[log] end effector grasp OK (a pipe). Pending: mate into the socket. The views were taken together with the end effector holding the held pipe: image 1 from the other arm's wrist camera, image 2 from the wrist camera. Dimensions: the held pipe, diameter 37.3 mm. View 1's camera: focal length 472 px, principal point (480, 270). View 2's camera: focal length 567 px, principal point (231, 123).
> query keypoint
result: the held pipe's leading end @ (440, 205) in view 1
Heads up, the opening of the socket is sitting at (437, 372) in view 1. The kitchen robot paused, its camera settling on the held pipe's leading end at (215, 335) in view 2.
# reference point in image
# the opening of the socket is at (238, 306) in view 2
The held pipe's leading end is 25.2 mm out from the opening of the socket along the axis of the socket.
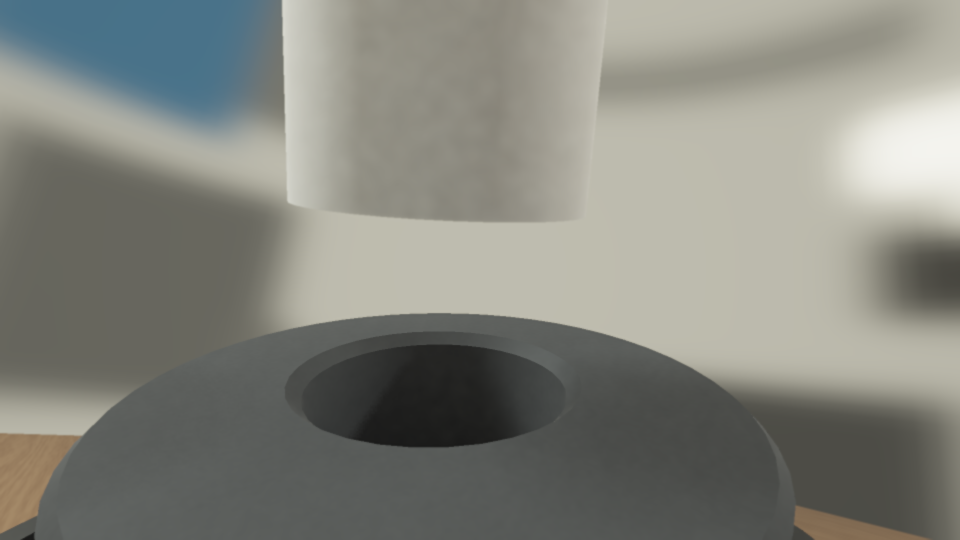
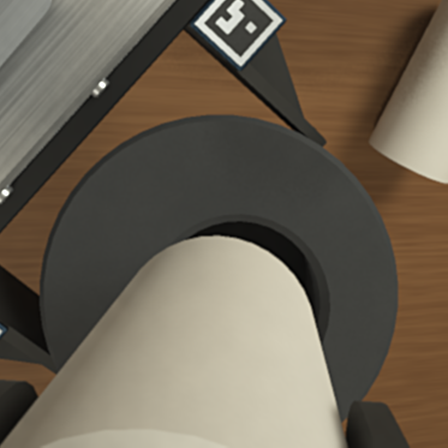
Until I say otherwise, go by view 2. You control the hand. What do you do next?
Tilt the pipe's tail end 3.2° right, pivoting on its tip. Move the pipe 4.7 mm right and 3.0 mm away from the camera. Then push it straight in.
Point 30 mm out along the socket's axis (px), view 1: (439, 169)
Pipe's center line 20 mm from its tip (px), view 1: (447, 40)
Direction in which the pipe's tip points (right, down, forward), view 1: [-0.06, 0.98, 0.21]
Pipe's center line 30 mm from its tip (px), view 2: (197, 421)
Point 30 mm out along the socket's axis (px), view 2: (240, 362)
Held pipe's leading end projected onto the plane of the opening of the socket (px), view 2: (217, 293)
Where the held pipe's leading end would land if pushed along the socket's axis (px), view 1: (438, 387)
